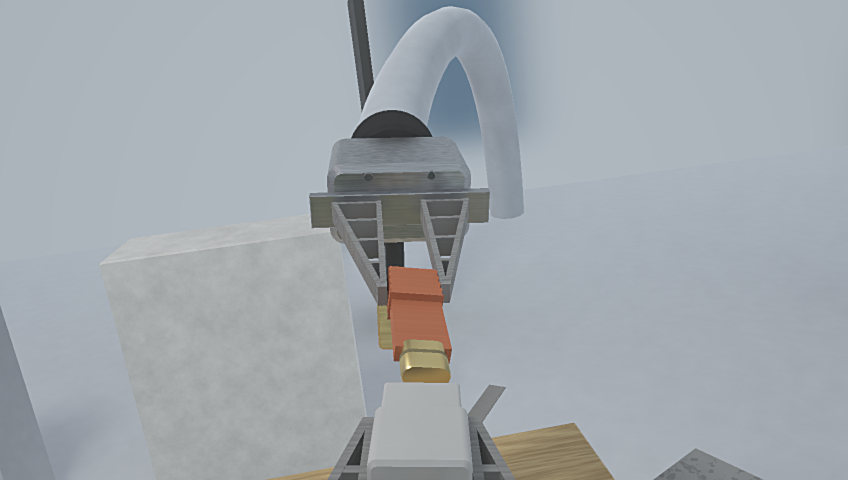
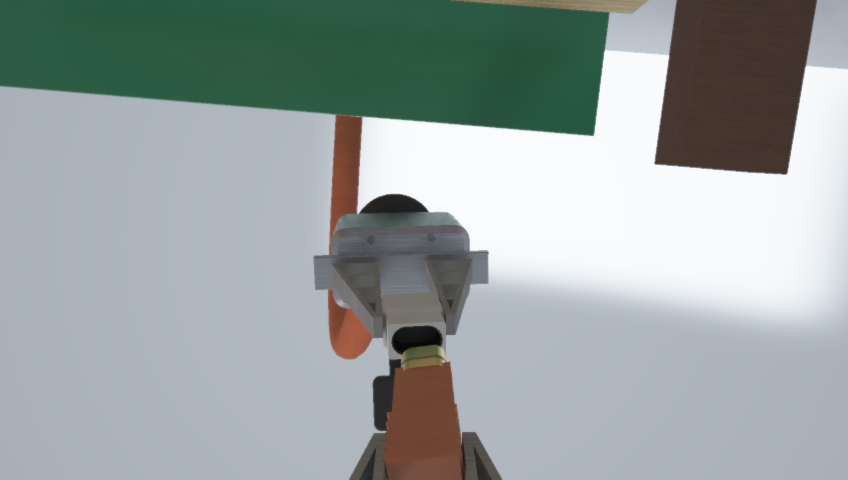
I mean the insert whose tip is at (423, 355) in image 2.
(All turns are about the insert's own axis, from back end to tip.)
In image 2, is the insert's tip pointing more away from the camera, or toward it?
away
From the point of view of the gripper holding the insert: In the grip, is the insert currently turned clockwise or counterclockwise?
counterclockwise
